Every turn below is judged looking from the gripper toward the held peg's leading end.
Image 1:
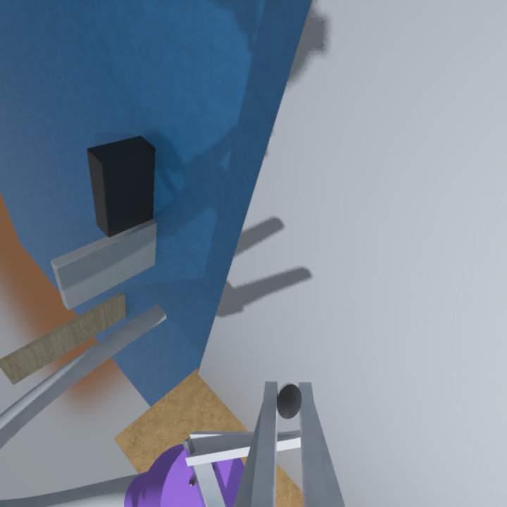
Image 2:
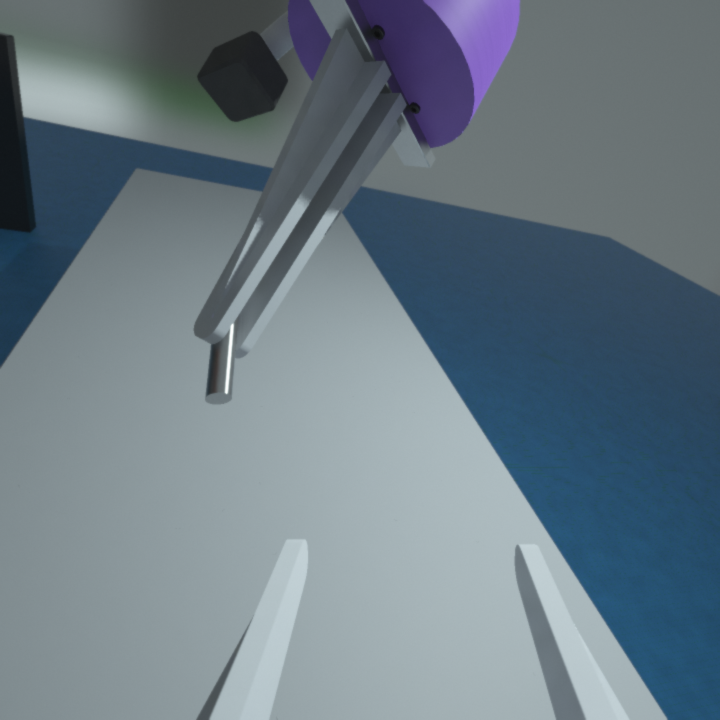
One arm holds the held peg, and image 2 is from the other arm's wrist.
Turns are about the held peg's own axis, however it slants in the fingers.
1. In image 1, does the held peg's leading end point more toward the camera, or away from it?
Away
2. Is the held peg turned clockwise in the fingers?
Yes
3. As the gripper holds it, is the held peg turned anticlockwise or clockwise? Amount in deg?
Clockwise, 18°
